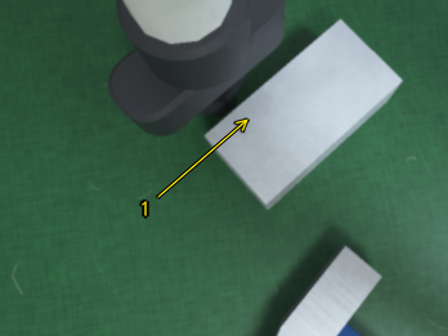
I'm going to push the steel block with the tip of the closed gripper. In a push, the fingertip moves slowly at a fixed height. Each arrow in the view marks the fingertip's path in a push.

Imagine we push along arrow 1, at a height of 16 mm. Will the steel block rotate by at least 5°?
Yes.
